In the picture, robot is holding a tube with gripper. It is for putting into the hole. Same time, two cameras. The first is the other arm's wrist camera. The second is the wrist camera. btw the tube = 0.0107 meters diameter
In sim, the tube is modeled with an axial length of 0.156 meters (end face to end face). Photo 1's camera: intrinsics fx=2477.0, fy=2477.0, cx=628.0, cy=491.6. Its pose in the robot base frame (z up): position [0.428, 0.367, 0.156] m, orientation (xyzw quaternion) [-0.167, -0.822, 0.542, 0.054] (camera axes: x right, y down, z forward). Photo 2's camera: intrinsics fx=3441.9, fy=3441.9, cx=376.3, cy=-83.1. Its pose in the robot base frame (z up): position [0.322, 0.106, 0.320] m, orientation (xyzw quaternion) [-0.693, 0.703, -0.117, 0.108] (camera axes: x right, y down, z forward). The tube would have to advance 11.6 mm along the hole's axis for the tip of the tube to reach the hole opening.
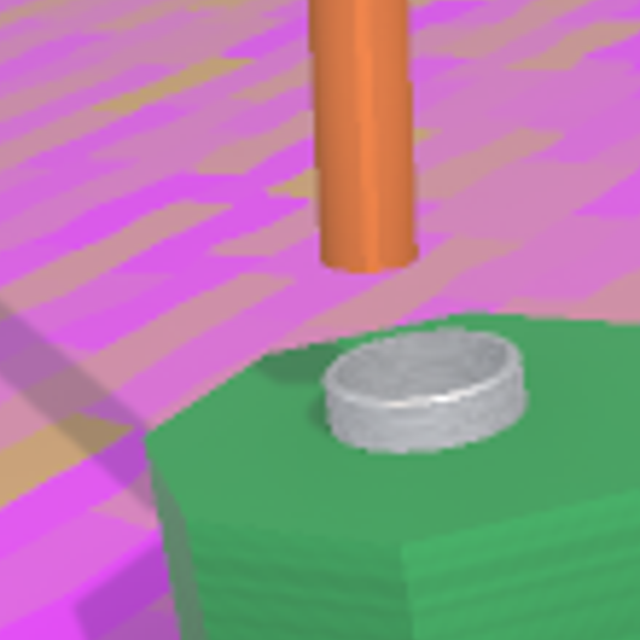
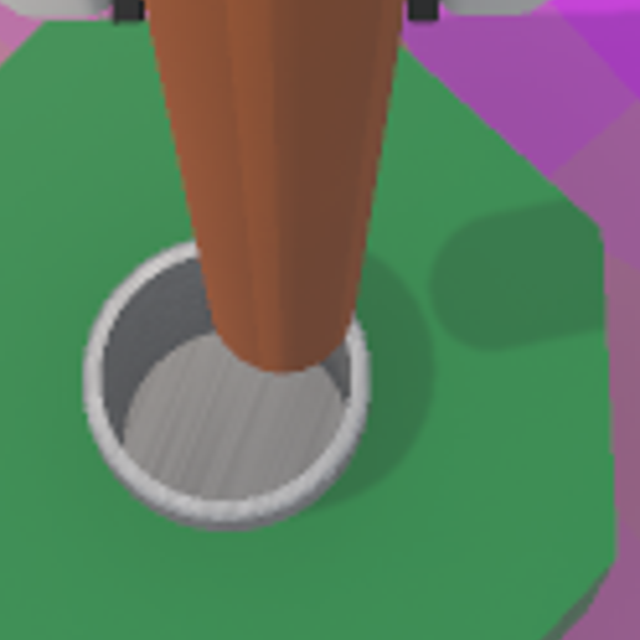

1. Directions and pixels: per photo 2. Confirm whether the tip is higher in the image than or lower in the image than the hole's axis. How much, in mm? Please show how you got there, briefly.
Tip at [282, 300], hole at [225, 375]
Gap along the axis ≈ 11.6 mm
Pushed straight in, it lands at [285, 331]
Its miss has a component of 43.4 px up in the image
Scale that way ≈ 12.92 px/mm
Offset = 43.4 / 12.92 = 3.4 mm
=> 3.4 mm higher
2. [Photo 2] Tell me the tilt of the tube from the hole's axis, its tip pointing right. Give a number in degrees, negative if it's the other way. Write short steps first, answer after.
Tip at [282, 300]
50 mm back along its center line: [280, 207]
If it were straight, that would be at [269, 125]
The difference has a component of 11.9 px right
At about 16.81 px/mm, that's 11.9 / 16.81 = 0.7 mm
Its back end leans asin(0.7 / 50) = 1° that way, so its tip points left
=> -1
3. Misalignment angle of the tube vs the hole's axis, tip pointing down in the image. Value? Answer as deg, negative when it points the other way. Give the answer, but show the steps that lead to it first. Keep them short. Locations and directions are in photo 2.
Tip at [282, 300]
50 mm back along its center line: [280, 207]
If it were straight, that would be at [269, 125]
The difference has a component of 81.1 px down in the image
At about 16.33 px/mm, that's 81.1 / 16.33 = 5.0 mm
Its back end leans asin(5.0 / 50) = 6° that way, so its tip points up in the image
=> -6
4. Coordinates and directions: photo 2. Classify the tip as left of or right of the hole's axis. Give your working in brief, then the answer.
Tip at [282, 300], hole at [225, 375]
Gap along the axis ≈ 11.6 mm
Pushed straight in, it lands at [285, 331]
Its miss has a component of 58.7 px right
Scale that way ≈ 13.07 px/mm
Offset = 58.7 / 13.07 = 4.5 mm
=> Right
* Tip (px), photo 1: [369, 259]
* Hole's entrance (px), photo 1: [421, 364]
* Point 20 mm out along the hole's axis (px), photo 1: [398, 191]
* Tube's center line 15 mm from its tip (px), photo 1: [363, 125]
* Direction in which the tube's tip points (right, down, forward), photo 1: [0.00, 0.93, 0.37]
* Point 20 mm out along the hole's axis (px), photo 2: [217, 322]
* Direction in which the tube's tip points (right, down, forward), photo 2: [-0.02, 0.22, 0.98]
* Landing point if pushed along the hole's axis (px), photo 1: [383, 357]
